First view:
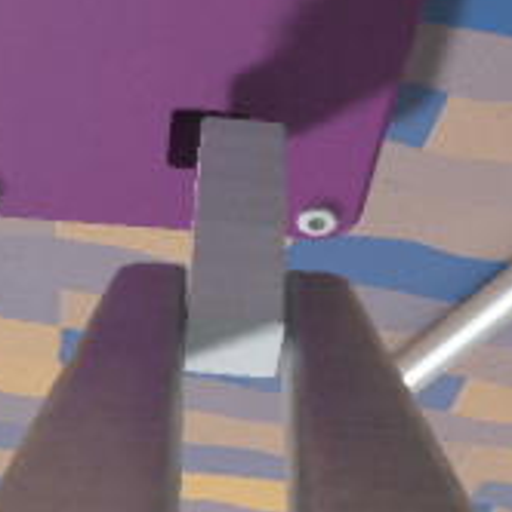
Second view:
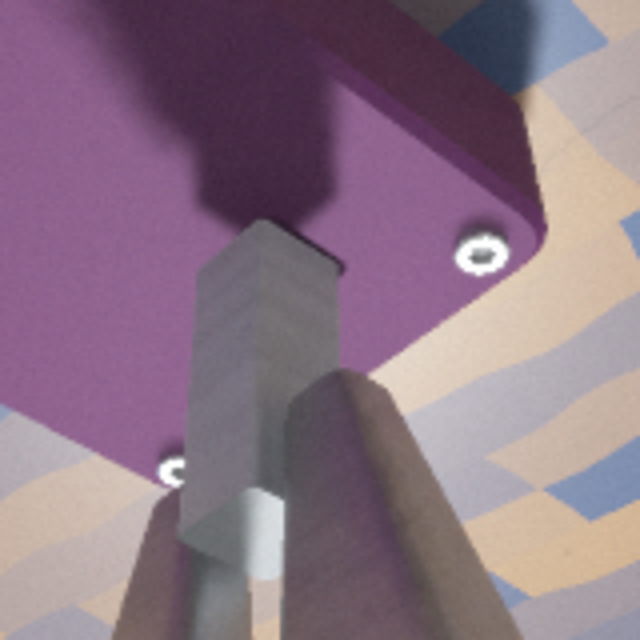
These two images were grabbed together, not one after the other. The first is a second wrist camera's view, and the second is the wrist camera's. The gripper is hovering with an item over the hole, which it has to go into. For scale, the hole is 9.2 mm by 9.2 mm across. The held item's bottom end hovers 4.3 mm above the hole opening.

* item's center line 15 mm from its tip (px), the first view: (235, 260)
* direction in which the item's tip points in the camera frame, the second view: [0.02, -0.71, 0.70]
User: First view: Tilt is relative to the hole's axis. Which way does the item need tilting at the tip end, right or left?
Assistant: Left
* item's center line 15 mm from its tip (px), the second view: (263, 420)
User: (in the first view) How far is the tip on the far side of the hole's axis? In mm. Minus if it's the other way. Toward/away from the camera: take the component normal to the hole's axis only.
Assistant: -3
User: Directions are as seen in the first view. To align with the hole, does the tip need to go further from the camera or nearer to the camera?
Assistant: further
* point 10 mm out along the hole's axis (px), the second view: (276, 359)
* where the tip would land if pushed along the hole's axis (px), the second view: (267, 233)
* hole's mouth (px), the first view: (210, 141)
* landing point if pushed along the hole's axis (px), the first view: (239, 121)
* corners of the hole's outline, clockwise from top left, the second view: (197, 273), (271, 213), (352, 267), (278, 323)
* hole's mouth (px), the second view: (275, 270)
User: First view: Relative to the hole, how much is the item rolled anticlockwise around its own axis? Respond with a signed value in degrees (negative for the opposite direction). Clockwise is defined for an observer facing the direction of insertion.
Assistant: 1.5
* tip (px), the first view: (240, 149)
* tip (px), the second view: (267, 270)
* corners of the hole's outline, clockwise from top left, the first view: (172, 107), (258, 114), (247, 173), (165, 167)
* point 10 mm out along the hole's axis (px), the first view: (210, 209)
